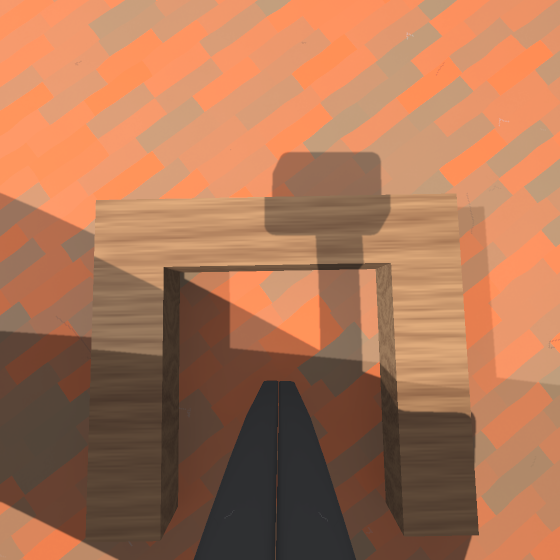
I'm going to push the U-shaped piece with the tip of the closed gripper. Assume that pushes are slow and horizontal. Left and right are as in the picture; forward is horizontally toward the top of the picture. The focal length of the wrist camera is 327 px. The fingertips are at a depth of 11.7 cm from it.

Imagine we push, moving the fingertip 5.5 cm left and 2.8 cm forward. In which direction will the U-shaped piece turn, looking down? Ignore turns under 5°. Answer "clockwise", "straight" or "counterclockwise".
clockwise
